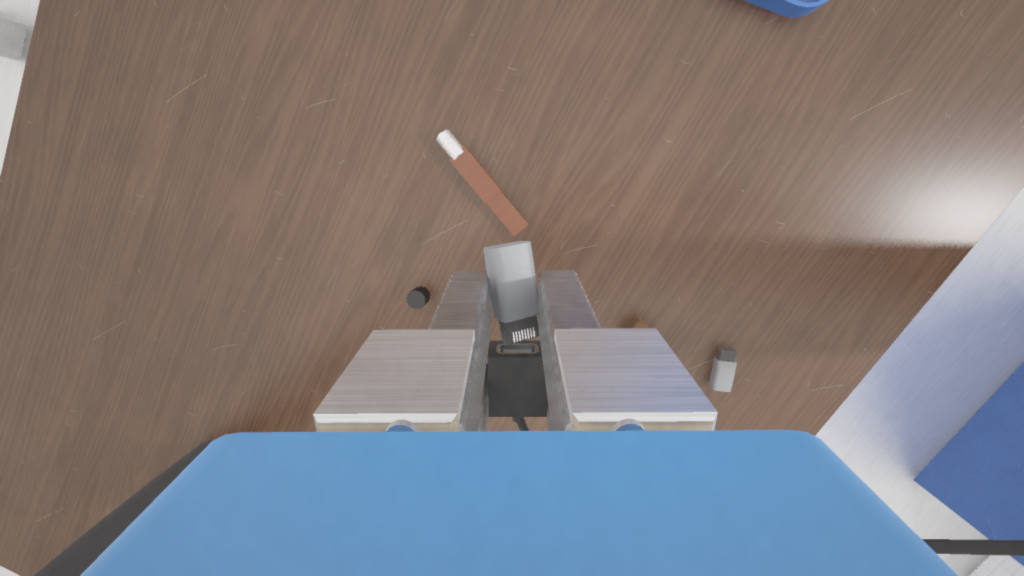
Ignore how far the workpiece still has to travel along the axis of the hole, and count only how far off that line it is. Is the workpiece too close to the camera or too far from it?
Too close
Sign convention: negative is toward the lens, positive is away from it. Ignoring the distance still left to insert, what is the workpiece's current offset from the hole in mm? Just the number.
-3.2
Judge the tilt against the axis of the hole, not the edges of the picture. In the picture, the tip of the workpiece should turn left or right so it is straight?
left
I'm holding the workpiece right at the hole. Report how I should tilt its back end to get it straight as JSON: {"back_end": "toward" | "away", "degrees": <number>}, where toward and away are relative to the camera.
{"back_end": "toward", "degrees": 5}
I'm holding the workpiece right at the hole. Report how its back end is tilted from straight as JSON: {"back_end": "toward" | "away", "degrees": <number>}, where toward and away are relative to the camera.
{"back_end": "away", "degrees": 5}
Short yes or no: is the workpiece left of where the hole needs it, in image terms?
No
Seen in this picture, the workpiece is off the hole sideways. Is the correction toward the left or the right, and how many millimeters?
Toward the left, 1.2 mm
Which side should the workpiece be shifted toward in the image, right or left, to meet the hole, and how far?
Left, 1.2 mm
